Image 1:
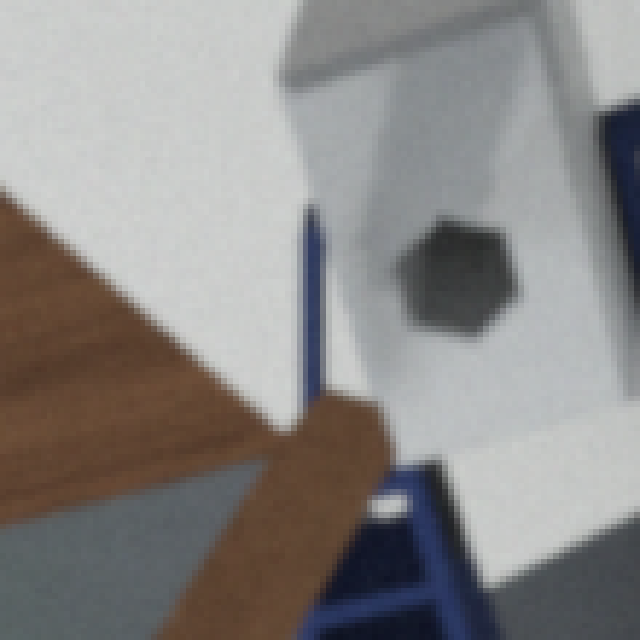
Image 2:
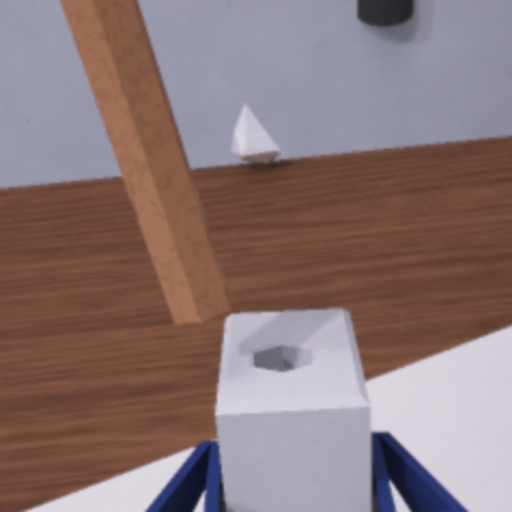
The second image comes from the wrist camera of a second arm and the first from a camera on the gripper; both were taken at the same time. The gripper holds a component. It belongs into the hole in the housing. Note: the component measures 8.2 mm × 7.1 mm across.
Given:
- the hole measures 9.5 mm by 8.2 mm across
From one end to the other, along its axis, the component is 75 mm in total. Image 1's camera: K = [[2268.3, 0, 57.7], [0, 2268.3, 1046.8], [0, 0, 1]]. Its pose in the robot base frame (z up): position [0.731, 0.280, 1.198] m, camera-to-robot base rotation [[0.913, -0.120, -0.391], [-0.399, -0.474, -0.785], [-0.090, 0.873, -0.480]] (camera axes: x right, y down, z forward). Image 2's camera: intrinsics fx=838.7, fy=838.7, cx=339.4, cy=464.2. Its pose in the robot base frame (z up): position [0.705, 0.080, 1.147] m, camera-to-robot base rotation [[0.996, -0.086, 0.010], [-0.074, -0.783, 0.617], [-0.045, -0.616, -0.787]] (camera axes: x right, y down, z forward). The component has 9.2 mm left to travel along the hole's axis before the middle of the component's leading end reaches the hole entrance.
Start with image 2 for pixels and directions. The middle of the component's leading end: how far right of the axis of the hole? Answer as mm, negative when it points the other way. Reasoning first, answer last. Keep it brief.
Tip at [203, 310], hole at [282, 356]
Gap along the axis ≈ 9.2 mm
Pushed straight in, it lands at [211, 377]
Its miss has a component of 73.5 px left
Scale that way ≈ 7.5 px/mm
Offset = 73.5 / 7.5 = 9.8 mm
Answer: -9.8

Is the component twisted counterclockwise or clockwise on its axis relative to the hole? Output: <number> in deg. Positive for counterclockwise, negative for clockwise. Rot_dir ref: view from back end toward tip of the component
0

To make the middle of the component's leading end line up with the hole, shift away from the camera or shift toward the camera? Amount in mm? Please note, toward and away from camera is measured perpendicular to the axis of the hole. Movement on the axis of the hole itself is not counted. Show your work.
Image 2: tip at [203, 310], hole at [282, 356]
Image 1: tip at [345, 437], hole at [457, 280]
Let g be the gap along the axis, d the offset away from image 2's camera, and s the offset to the right in image 2
s ≈ -9.8 mm
In image 2 it looks 6.2 mm out along the axis: 0.91 g + 0.41 d + 0.02 s = 6.2
In image 1 it looks 11.5 mm out along the axis: 0.38 g - 0.84 d - 0.39 s = 11.5
Solving: g = 9.3 mm, d = -5.0 mm
Answer: Away, 5.0 mm

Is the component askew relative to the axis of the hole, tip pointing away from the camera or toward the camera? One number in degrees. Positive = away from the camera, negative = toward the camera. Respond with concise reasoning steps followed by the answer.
If it were straight, the component would be seen about 69° from end-on
It's seen about 72° from end-on
Its back end leans 72 - 69 = 3° away from the camera, so its tip points toward the camera
Answer: -3

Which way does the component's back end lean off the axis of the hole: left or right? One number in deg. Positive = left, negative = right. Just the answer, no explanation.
12

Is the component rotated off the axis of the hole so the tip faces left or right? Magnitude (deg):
Right, 12°
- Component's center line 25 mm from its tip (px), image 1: [237, 616]
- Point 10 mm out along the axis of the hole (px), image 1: [450, 338]
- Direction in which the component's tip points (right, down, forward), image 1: [0.37, -0.65, 0.66]
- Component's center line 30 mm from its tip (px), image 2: [116, 51]
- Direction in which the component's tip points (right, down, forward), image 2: [0.23, 0.83, 0.51]
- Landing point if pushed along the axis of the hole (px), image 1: [355, 383]

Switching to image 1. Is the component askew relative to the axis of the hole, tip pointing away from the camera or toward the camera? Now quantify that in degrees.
Toward, 3°
